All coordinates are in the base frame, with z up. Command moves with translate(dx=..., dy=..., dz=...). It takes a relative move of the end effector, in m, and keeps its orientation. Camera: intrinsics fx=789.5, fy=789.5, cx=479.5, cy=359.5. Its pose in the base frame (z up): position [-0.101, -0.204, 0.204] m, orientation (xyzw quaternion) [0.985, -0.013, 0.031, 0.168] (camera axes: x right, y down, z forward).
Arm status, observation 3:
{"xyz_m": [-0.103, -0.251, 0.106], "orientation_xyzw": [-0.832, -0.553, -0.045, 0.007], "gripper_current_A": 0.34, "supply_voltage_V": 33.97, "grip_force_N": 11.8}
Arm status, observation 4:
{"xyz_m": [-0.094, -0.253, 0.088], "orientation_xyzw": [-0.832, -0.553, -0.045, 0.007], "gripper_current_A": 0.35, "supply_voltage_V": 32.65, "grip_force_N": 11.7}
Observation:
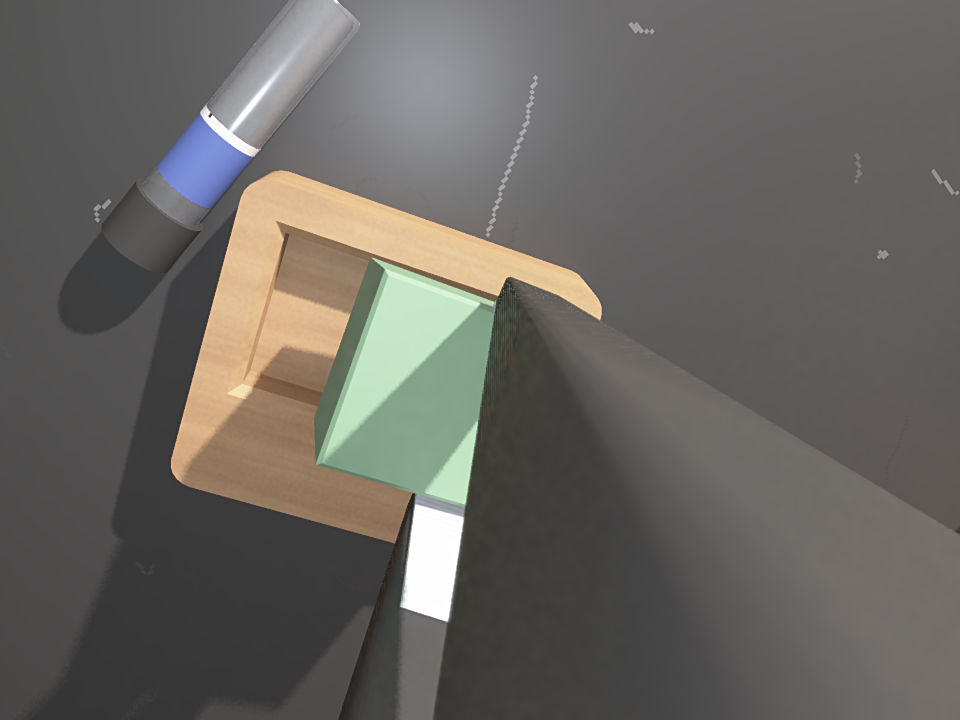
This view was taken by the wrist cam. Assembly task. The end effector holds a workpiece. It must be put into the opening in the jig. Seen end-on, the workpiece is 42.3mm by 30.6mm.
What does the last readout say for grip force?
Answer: 11.7 N

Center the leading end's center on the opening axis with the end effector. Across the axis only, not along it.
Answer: translate(dx=-0.015, dy=0.003, dz=0.000)
